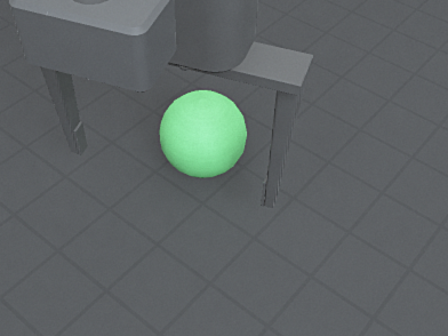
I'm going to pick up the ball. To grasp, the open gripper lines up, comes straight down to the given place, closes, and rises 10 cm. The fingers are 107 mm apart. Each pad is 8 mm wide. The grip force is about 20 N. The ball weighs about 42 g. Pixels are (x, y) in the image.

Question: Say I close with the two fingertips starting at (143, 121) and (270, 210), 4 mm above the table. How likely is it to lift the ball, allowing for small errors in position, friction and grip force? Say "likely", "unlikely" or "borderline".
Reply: likely
